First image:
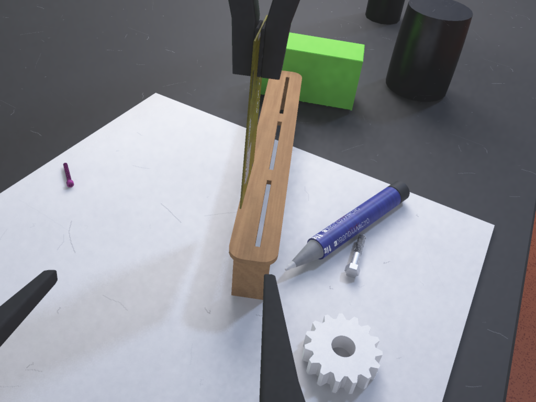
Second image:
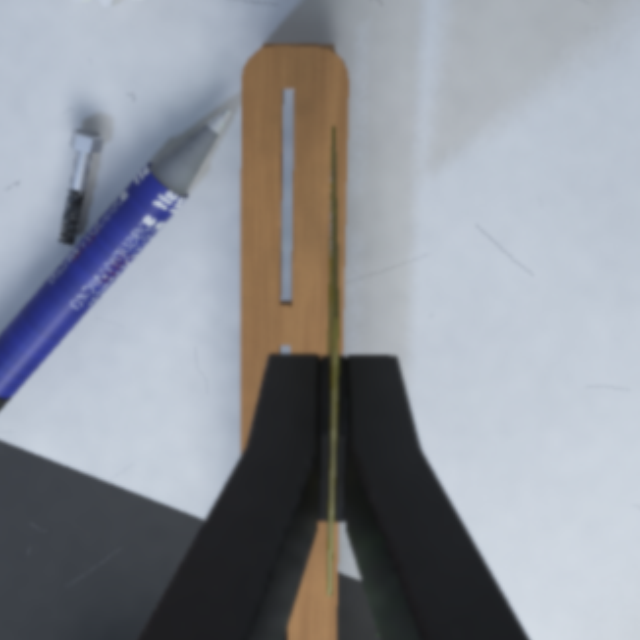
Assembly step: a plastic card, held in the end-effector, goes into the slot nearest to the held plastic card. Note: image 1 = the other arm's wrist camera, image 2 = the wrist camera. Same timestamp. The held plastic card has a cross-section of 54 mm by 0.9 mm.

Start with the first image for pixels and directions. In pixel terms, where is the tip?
x=247, y=183
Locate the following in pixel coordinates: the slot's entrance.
x=263, y=211
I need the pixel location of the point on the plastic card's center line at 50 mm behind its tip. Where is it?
x=254, y=99
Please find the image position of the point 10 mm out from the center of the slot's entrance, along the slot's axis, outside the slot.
x=265, y=198
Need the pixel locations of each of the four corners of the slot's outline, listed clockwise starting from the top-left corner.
x=267, y=180, x=271, y=180, x=260, y=246, x=254, y=245
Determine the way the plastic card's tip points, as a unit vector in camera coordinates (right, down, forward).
[-0.10, 0.84, 0.53]
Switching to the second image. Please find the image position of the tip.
x=331, y=233
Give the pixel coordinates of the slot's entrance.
x=287, y=199
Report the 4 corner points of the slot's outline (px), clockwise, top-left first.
x=282, y=89, x=293, y=89, x=291, y=304, x=280, y=304
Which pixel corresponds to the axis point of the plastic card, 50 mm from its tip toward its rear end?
x=332, y=344
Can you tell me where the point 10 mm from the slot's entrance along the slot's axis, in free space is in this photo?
x=285, y=209
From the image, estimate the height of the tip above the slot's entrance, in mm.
15 mm
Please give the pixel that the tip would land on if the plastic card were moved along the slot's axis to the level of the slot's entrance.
x=331, y=217
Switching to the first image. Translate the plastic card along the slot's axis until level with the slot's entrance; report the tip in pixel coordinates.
x=245, y=203
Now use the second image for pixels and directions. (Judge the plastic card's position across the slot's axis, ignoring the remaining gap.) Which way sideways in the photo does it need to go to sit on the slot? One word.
left
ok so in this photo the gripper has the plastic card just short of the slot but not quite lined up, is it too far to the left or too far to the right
too far to the right
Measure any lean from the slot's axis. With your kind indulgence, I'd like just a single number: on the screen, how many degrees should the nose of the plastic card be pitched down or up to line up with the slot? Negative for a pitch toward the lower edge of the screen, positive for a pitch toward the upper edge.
-10°
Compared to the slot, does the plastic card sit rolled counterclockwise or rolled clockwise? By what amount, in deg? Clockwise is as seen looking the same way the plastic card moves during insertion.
0°
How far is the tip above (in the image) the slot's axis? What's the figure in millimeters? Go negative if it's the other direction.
-5
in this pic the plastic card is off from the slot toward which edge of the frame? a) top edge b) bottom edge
b
